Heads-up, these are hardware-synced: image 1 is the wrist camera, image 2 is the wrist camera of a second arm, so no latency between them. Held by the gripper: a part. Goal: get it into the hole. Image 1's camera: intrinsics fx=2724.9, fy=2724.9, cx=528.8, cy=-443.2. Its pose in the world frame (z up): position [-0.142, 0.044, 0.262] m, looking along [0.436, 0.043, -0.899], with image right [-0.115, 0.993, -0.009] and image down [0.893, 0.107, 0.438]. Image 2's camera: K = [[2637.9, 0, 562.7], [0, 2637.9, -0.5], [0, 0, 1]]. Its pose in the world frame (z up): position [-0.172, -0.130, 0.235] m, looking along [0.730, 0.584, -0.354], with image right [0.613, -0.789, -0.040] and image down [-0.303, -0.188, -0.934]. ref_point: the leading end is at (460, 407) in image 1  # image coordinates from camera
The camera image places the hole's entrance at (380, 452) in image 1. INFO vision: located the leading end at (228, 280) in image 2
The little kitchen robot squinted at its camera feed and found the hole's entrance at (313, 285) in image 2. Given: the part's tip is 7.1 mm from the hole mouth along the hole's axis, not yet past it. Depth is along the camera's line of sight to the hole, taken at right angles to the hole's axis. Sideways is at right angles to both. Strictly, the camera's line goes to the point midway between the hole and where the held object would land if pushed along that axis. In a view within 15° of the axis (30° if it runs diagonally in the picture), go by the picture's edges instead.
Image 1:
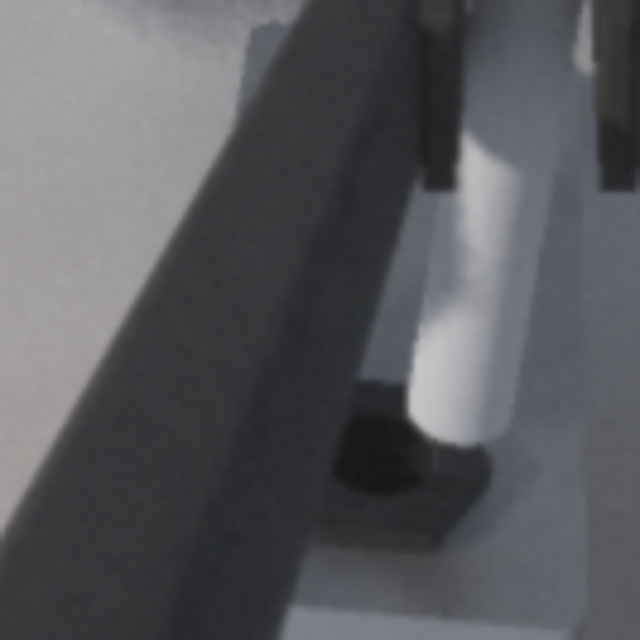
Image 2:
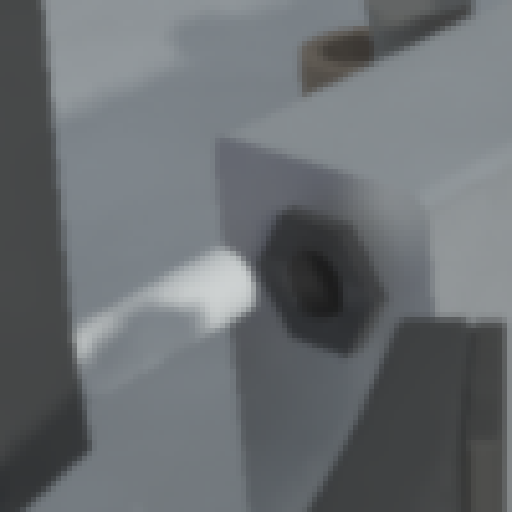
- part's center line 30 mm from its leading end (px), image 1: (515, 64)
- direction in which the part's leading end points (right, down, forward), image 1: [-0.14, 0.90, 0.40]
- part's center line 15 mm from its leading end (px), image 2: (121, 341)
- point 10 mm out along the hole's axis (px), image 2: (247, 322)
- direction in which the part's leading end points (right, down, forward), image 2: [0.63, -0.33, 0.70]
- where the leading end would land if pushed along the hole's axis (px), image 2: (275, 255)
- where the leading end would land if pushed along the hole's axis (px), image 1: (449, 480)
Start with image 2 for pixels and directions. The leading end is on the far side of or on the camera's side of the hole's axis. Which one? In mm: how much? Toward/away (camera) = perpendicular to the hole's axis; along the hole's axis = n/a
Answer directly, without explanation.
far side, 3.2 mm
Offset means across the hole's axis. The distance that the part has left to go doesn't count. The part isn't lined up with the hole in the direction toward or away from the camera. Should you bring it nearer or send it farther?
Nearer
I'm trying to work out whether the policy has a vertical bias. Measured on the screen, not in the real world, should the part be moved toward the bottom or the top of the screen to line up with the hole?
Bottom
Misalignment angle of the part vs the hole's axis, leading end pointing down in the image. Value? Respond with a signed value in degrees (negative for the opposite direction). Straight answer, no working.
-1
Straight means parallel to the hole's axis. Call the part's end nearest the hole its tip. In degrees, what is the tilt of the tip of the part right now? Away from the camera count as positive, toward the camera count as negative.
-2°
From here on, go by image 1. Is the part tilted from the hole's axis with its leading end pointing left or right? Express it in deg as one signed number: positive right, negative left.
-1
